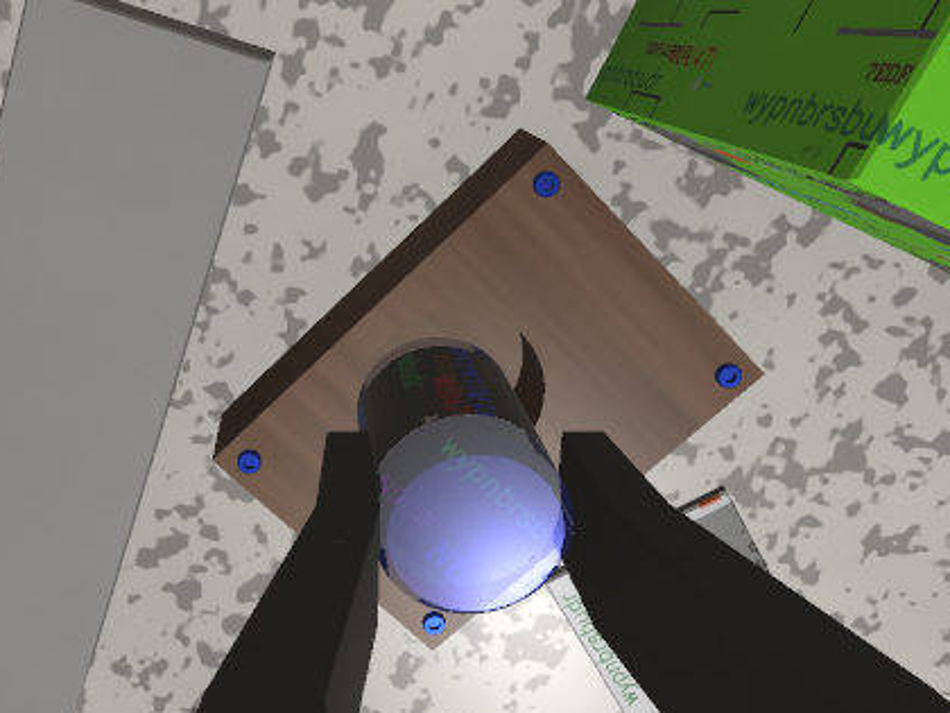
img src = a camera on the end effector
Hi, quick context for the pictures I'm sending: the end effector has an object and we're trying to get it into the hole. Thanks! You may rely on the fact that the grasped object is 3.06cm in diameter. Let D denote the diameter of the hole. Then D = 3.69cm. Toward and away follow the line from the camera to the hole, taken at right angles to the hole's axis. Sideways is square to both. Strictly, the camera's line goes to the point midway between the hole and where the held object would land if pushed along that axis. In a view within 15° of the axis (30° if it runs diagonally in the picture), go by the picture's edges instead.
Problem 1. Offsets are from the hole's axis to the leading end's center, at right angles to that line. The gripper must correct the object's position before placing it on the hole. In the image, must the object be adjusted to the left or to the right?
To the right

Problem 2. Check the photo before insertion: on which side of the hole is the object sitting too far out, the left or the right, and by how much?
The left, 4.7 mm
